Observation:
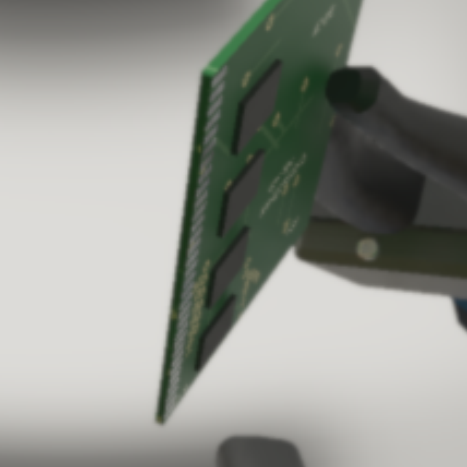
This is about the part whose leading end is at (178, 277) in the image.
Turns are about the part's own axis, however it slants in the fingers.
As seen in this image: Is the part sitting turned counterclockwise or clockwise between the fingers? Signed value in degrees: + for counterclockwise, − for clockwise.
-17

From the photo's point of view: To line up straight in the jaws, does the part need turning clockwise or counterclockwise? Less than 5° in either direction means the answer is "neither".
counterclockwise

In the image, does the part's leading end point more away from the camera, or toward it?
toward
